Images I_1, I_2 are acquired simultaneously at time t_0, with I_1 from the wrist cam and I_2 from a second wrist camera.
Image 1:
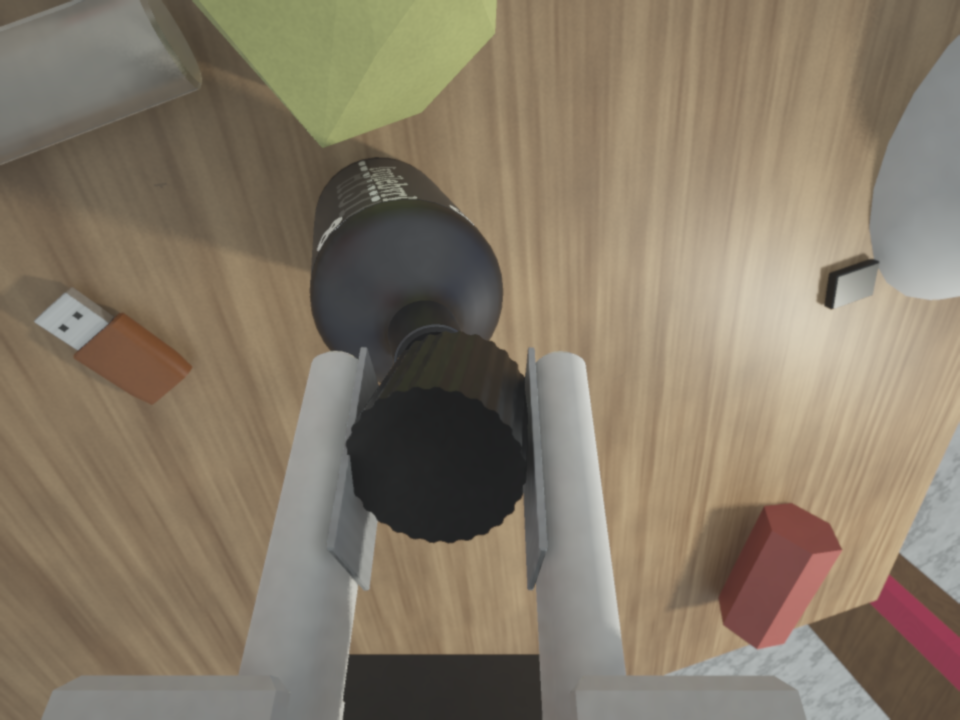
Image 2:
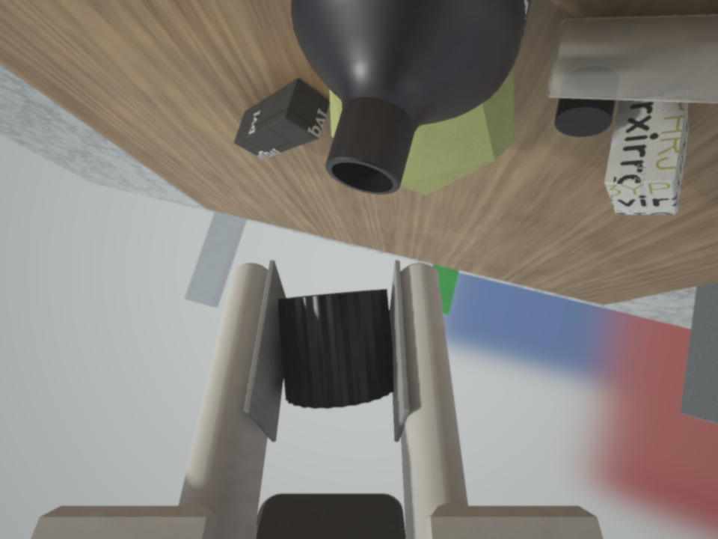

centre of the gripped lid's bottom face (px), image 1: [457, 398]
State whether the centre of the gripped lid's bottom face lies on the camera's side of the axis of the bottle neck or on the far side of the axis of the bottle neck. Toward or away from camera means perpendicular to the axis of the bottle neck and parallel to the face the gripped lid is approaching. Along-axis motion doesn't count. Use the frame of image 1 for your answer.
camera's side
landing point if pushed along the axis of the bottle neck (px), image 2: [362, 189]
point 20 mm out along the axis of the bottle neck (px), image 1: [461, 434]
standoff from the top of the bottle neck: 18.6 mm
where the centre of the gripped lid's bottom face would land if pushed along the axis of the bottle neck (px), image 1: [431, 334]
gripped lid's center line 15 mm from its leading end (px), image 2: [340, 385]
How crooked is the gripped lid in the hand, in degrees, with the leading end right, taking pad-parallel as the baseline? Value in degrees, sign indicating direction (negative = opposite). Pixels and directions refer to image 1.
5
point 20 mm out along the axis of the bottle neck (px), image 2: [327, 298]
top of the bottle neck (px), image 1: [433, 360]
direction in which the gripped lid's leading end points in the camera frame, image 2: [-0.09, -1.00, 0.04]
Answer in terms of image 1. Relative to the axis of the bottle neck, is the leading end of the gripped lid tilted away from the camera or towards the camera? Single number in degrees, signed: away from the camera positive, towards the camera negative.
13
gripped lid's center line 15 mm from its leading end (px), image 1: [435, 465]
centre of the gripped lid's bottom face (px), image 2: [332, 293]
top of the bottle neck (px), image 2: [362, 178]
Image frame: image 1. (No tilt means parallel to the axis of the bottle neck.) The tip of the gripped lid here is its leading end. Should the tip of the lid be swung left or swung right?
It should be swung left.
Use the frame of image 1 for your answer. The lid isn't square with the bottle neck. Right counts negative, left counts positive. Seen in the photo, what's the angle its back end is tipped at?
17°
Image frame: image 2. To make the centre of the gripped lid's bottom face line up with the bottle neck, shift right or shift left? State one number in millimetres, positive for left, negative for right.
0.6
